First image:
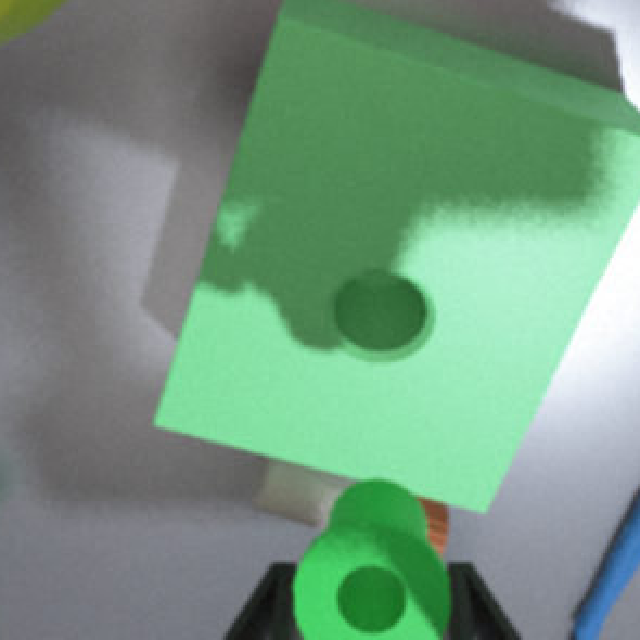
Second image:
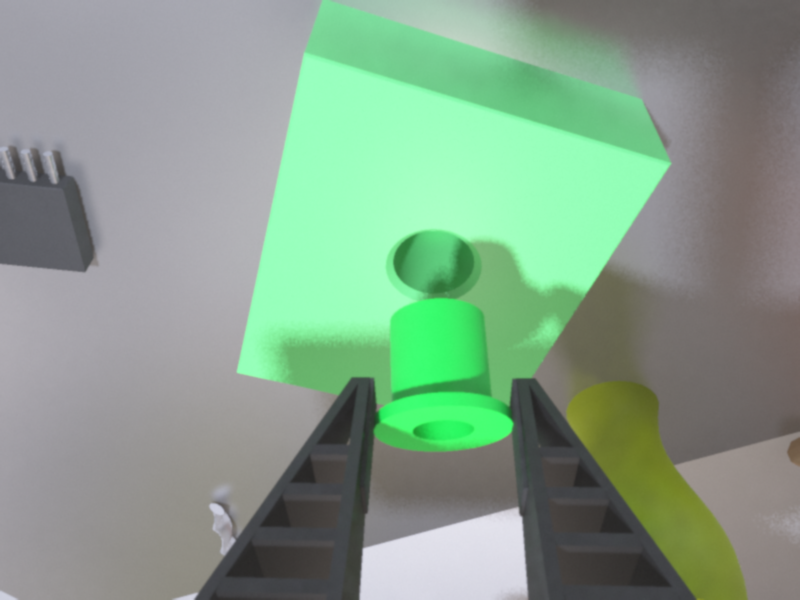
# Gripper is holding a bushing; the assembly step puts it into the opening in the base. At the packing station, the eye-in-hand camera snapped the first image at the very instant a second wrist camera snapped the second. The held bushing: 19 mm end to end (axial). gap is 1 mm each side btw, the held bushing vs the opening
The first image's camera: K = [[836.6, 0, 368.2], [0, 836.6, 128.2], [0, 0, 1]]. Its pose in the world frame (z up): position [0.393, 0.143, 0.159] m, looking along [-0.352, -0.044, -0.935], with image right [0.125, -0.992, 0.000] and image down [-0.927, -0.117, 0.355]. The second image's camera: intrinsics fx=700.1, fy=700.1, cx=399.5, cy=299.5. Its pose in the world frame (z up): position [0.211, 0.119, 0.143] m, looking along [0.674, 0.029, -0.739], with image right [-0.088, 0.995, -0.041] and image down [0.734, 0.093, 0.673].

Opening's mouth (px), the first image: (380, 317)
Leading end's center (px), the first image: (377, 527)
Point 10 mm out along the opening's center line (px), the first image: (381, 349)
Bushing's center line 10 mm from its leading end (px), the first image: (374, 563)
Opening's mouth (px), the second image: (433, 267)
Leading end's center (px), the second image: (437, 321)
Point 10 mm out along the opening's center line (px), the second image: (433, 299)
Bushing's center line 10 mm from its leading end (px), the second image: (440, 378)
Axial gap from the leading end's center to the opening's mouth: 33 mm
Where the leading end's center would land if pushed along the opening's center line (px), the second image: (437, 205)
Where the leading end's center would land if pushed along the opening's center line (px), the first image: (375, 389)

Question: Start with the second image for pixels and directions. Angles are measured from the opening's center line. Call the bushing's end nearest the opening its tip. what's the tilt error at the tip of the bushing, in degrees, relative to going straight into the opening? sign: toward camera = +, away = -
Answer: +18.5°

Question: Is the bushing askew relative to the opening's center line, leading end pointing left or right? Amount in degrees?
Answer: 3.1 deg left

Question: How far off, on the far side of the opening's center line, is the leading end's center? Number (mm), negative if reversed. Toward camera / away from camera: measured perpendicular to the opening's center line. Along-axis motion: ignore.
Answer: -16

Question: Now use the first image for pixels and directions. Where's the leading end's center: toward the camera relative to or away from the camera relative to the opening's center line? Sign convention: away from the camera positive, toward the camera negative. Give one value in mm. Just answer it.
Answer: +16

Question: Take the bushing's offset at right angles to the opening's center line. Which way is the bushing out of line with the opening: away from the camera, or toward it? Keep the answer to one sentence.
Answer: It is out of line away from the camera.
